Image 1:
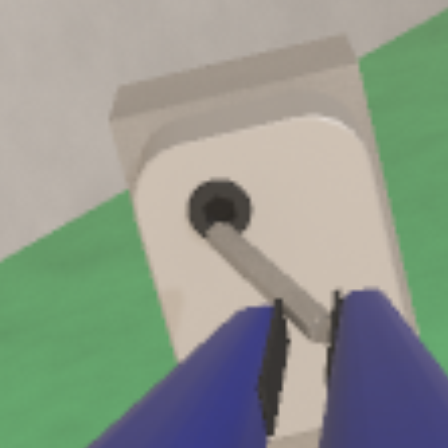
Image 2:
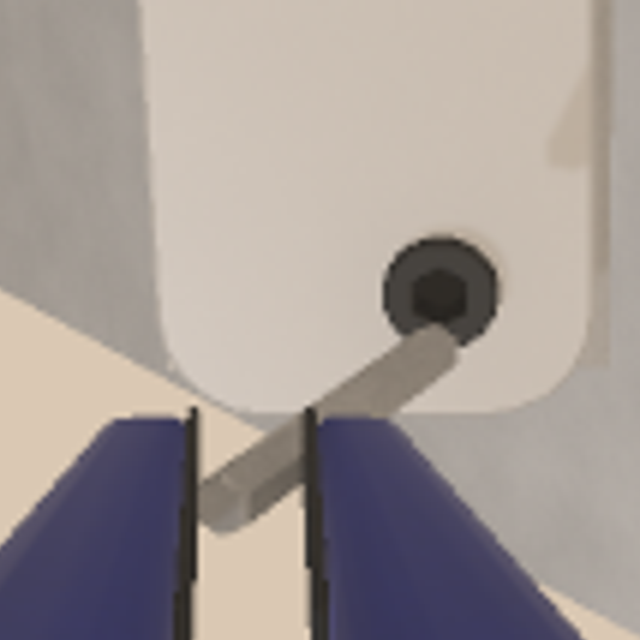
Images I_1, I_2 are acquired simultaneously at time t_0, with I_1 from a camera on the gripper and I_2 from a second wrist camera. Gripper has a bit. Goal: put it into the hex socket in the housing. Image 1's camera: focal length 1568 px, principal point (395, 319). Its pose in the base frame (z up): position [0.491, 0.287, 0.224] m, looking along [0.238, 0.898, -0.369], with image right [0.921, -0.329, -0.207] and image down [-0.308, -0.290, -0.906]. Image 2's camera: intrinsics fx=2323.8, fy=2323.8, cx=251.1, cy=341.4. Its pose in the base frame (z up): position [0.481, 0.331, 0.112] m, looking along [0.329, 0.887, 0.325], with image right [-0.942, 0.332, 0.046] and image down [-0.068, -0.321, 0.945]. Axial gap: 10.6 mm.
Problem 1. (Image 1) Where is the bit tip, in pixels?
(219, 235)
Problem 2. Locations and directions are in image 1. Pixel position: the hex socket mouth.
(219, 212)
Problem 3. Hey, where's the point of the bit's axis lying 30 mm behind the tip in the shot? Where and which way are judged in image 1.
(304, 312)
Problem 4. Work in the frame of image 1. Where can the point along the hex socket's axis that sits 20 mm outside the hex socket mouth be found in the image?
(219, 260)
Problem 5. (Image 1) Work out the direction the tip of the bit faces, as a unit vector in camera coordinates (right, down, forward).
[-0.41, -0.33, 0.85]
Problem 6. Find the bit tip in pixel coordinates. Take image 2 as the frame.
(435, 348)
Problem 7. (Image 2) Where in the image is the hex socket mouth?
(440, 297)
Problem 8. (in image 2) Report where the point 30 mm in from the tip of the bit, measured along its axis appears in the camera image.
(261, 476)
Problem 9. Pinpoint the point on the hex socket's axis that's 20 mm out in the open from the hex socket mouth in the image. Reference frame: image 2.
(431, 393)
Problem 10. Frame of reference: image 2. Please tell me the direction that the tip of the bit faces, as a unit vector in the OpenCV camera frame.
[0.40, -0.24, 0.88]
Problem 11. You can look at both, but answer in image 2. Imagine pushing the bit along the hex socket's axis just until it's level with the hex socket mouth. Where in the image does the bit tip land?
(440, 300)
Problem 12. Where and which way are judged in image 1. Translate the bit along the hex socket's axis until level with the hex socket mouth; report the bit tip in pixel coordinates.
(219, 211)
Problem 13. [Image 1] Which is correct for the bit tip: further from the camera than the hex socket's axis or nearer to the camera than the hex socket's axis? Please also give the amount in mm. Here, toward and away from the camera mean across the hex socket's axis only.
Nearer, 0.2 mm
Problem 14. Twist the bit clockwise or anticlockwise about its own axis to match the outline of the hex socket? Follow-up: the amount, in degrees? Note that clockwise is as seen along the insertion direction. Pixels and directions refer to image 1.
Unclear from this view: somewhere between 17.0° clockwise and 12.0° anticlockwise. A closer look or another angle would help.
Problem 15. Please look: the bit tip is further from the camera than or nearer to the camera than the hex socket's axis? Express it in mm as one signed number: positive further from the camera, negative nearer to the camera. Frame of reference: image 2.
0.2
